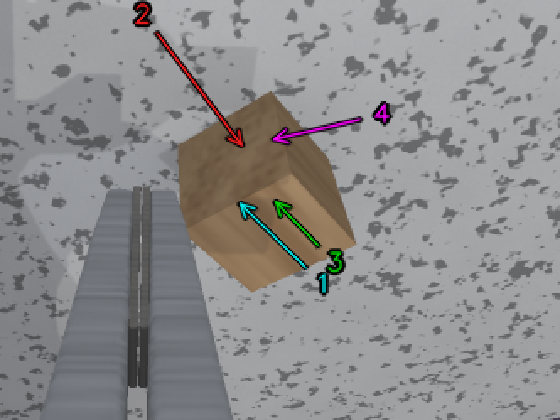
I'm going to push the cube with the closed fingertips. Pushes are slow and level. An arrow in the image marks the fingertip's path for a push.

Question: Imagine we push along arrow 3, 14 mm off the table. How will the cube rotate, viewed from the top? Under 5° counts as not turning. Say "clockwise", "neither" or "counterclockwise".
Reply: neither
